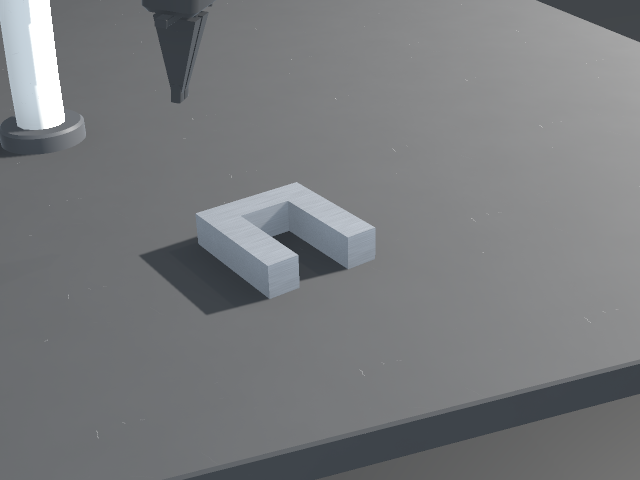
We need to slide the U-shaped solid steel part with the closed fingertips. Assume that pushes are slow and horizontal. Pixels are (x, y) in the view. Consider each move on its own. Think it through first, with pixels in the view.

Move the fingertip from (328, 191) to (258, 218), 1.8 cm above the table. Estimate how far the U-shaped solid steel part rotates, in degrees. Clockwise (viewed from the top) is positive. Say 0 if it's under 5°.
Center of mass: (279, 232)
Looking along the push, its line passes 2.7 cm right of the center of mass.
Pushing on the right turns it counterclockwise.
Answer: -27

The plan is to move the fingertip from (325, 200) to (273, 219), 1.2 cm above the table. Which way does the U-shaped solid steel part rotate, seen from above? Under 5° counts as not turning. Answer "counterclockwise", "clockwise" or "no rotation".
Center of mass: (279, 232)
Looking along the push, its line passes 2.8 cm right of the center of mass.
Pushing on the right turns it counterclockwise.
Answer: counterclockwise

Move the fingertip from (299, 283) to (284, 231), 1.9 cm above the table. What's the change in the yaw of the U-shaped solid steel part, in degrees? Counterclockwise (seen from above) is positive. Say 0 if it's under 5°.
Center of mass: (279, 232)
Looking along the push, its line passes 0.3 cm right of the center of mass.
That leaves almost no lever to turn it.
Answer: 0
